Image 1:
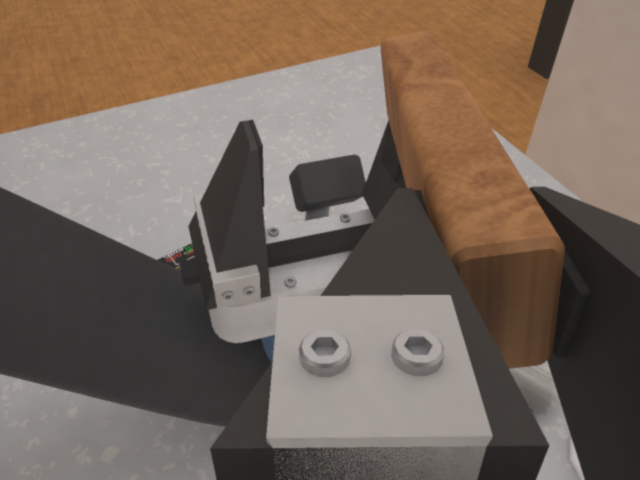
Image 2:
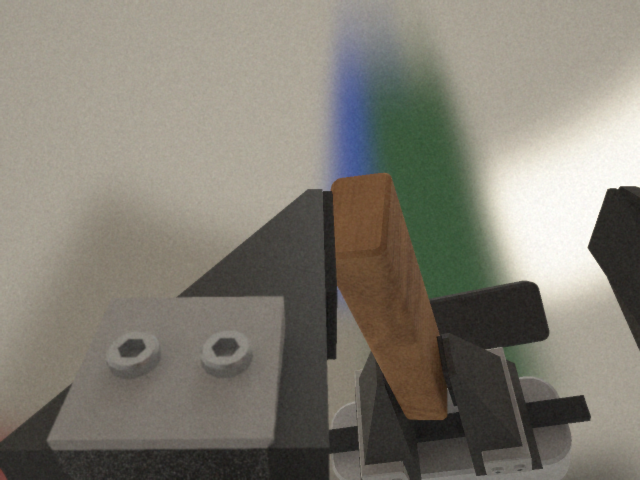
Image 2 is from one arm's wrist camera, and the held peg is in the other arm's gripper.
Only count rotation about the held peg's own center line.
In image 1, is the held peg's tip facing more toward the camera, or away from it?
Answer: Away

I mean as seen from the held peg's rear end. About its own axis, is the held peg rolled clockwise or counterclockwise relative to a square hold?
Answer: Counterclockwise

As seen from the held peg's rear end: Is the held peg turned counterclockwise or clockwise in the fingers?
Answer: Counterclockwise

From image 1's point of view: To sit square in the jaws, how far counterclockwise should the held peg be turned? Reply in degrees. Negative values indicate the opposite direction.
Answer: -9

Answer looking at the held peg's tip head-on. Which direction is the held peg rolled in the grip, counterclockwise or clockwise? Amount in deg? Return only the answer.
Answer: 9° clockwise
